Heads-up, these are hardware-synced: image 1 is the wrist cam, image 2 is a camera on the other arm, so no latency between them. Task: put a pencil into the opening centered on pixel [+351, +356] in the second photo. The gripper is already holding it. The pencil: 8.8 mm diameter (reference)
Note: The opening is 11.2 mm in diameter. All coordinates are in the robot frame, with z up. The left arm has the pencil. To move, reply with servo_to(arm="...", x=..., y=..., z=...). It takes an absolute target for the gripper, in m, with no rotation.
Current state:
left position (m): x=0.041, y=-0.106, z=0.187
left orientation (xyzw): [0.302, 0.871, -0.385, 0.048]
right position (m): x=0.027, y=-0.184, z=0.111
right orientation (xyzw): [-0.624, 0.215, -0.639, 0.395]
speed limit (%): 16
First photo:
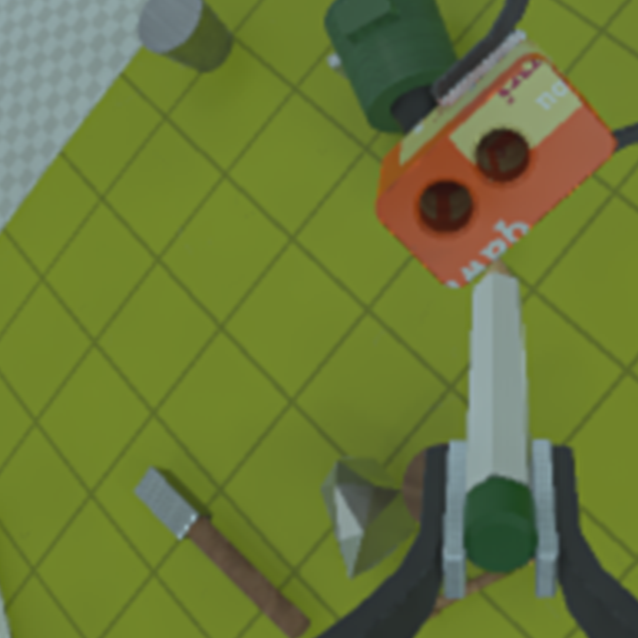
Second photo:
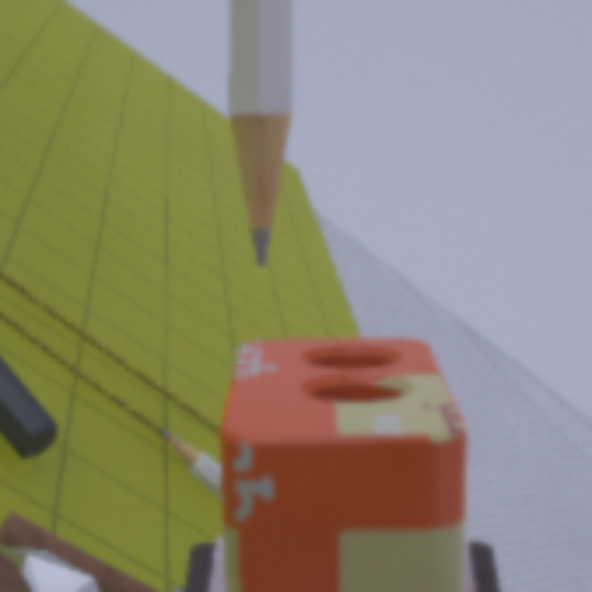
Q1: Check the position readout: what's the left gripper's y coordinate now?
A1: -0.106 m
